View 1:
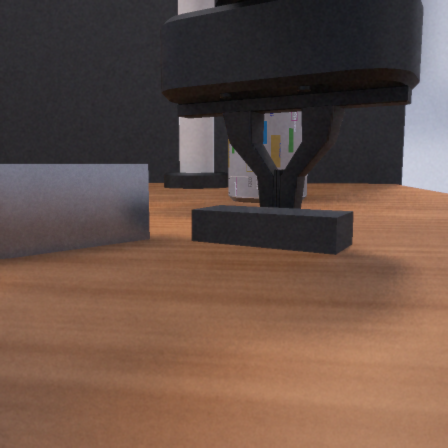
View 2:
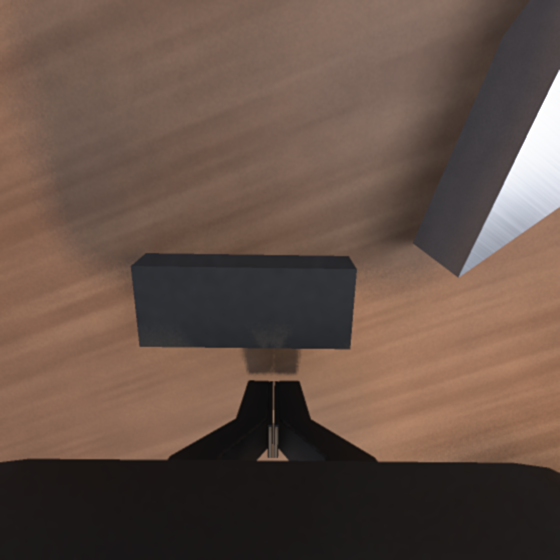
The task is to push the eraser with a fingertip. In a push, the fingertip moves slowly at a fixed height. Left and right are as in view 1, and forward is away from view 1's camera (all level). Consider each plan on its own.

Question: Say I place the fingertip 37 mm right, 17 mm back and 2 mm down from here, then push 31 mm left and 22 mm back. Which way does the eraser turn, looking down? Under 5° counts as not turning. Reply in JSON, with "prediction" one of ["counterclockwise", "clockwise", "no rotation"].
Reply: {"prediction": "clockwise"}

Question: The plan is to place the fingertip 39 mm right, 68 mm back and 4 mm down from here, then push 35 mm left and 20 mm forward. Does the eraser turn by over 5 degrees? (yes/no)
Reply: yes

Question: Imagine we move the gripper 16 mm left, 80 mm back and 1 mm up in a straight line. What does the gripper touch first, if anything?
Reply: The eraser

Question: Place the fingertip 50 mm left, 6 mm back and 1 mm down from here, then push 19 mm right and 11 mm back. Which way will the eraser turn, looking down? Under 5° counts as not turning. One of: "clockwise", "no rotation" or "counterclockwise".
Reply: no rotation

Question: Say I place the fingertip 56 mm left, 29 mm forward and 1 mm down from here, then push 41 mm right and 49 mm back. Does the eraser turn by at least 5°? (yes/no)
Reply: no

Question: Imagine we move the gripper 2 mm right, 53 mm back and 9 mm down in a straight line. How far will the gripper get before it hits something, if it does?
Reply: About 16 mm

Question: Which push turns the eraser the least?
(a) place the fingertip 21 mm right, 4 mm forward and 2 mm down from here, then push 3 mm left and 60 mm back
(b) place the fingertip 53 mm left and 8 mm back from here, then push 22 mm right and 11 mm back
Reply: (b)

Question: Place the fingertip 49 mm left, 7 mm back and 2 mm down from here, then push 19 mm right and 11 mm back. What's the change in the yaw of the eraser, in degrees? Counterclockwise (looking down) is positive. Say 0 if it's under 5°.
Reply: 0
